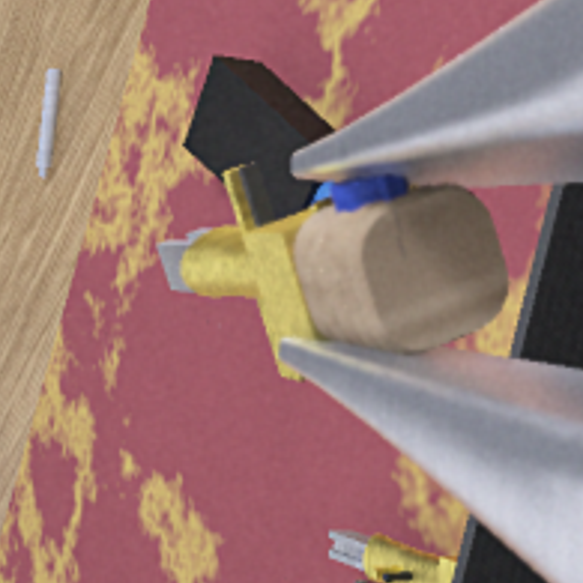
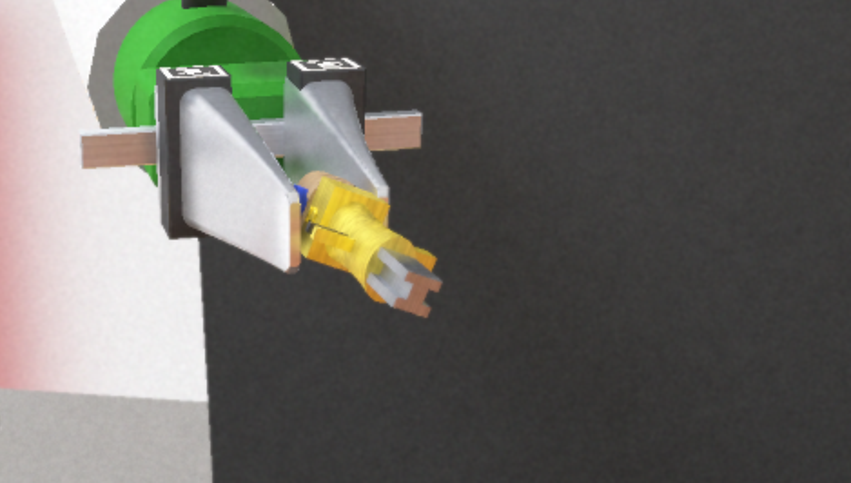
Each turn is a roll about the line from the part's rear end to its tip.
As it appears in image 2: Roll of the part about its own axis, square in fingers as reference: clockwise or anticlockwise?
clockwise
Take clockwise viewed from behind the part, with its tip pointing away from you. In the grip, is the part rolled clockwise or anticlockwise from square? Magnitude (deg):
anticlockwise, 22 degrees
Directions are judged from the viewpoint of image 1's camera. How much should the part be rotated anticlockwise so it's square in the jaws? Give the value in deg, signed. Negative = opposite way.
-22
